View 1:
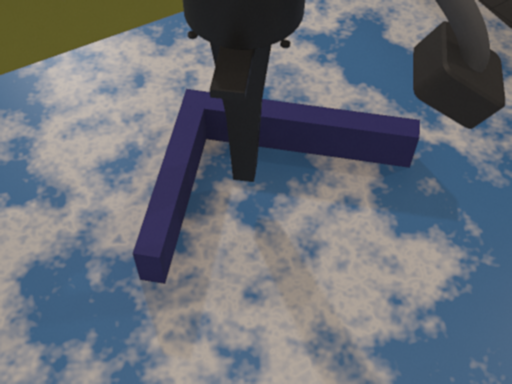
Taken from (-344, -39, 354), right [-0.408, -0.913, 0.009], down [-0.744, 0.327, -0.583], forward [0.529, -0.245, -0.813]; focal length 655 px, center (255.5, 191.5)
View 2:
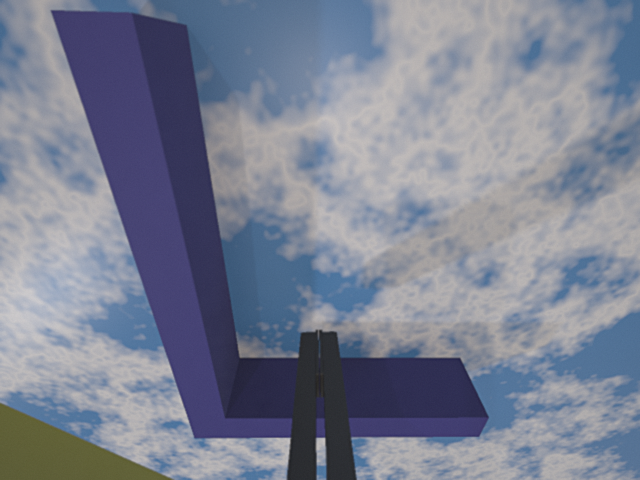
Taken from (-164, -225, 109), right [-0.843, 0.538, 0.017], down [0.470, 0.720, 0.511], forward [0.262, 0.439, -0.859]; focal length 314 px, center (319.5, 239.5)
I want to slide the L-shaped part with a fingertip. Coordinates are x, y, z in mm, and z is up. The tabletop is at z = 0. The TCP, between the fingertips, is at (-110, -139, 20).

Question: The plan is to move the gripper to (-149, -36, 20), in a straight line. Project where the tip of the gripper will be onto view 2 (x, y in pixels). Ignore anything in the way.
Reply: (487, 427)

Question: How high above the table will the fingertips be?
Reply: 20 mm

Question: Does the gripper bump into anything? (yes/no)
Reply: yes

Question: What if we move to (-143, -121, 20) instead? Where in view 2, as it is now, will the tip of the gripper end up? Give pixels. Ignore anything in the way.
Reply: (411, 335)

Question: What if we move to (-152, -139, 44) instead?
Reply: (434, 350)

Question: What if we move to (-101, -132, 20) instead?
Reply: (309, 358)

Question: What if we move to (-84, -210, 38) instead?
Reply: (103, 283)

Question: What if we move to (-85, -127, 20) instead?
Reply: (285, 378)
